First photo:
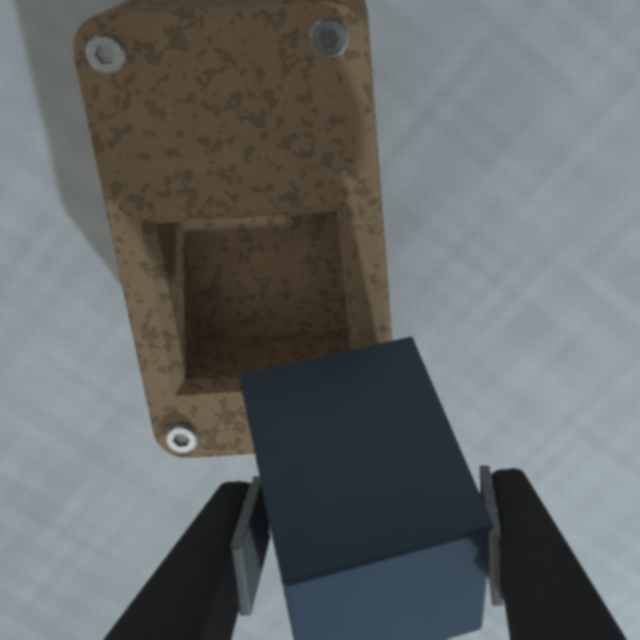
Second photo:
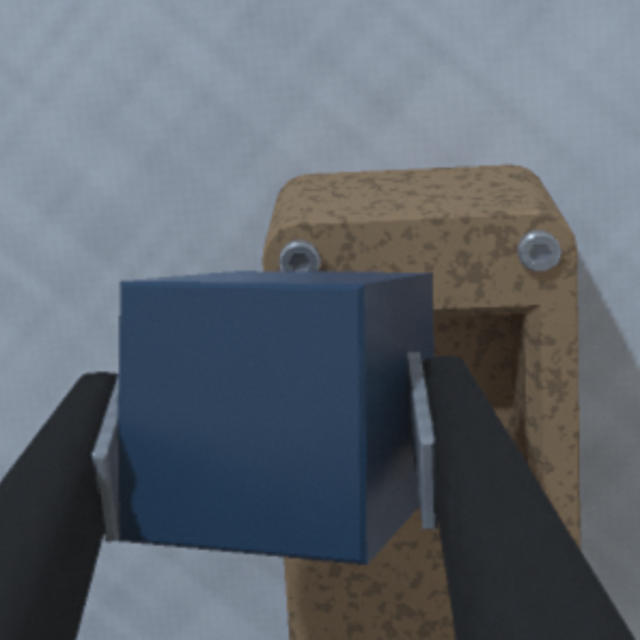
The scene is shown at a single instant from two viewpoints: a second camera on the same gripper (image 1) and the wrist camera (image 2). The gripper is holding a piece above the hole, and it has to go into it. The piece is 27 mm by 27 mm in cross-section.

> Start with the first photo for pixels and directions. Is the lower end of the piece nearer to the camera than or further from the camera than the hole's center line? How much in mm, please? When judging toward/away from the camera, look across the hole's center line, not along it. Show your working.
The first photo: leading end at (331, 409), hole at (256, 304)
The second photo: leading end at (333, 374), hole at (424, 419)
Let g be the gap along the axis, d the offset away from the first photo's camera, and s the offset to the right in the first photo
s ≈ 15.3 mm
In the first photo it looks 13.2 mm out along the axis: 0.45 g + 0.89 d - 0.1 s = 13.2
In the second photo it looks -6.8 mm out along the axis: 0.46 g - 0.84 d - 0.3 s = -6.8
Solving: g = 13.2 mm, d = 9.9 mm
Answer: further, 9.9 mm
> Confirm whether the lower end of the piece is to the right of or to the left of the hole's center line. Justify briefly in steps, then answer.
Leading end at (331, 409), hole at (256, 304)
Gap along the axis ≈ 13.2 mm
Pushed straight in, it lands at (335, 368)
Its miss has a component of 88.7 px to the right
Scale that way ≈ 5.81 px/mm
Offset = 88.7 / 5.81 = 15.3 mm
Answer: right
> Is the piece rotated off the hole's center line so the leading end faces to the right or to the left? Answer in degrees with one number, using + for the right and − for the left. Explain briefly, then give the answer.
Leading end at (331, 409)
30 mm back along its center line: (381, 572)
If it were straight, that would be at (321, 534)
The difference has a component of 70.3 px to the right
At about 7.42 px/mm, that's 70.3 / 7.42 = 9.5 mm
Its tail end leans asin(9.5 / 30) = 18° that way, so its leading end points to the left
Answer: -18
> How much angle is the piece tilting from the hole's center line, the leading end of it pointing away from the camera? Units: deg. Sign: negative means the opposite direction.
-14
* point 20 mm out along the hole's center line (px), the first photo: (239, 362)
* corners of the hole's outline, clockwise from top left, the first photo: (153, 227), (336, 215), (352, 374), (183, 385)
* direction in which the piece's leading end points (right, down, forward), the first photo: [-0.27, -0.64, 0.72]
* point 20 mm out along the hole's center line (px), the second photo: (433, 492)
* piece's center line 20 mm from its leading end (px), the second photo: (284, 395)
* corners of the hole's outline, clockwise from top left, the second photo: (315, 326), (526, 318), (530, 509), (327, 514)
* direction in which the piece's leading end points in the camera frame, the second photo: [0.32, 0.10, 0.94]
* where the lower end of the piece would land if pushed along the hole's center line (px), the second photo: (335, 335)
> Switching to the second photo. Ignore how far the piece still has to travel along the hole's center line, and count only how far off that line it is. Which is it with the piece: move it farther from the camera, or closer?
Move it farther from the camera, 13.5 mm.
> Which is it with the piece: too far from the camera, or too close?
Too close to the camera, 13.5 mm.
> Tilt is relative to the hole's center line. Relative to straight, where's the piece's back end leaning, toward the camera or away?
It's leaning toward the camera.
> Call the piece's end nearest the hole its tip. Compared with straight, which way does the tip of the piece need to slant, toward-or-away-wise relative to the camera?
Toward the camera
